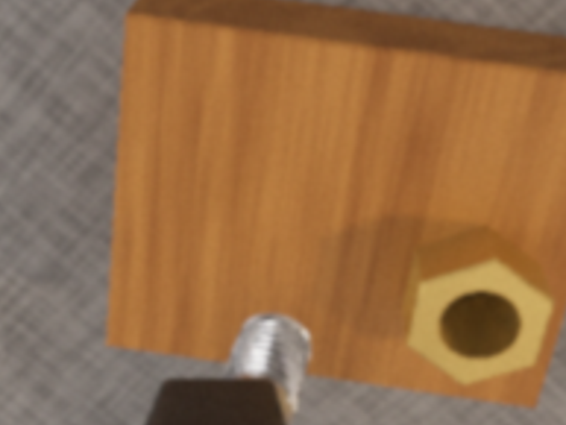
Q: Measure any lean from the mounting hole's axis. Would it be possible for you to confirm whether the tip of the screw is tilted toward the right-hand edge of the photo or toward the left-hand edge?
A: It is tilted toward the right-hand edge.

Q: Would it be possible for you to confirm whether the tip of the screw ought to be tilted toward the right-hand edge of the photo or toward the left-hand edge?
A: It ought to be tilted toward the left-hand edge.

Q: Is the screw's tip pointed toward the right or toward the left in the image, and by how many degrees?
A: Toward the right, 7.7°

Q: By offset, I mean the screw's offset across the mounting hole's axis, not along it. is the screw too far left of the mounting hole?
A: yes

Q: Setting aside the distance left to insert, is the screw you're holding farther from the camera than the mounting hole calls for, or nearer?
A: Nearer

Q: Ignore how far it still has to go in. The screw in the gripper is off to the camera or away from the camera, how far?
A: To the camera, 5.2 mm.
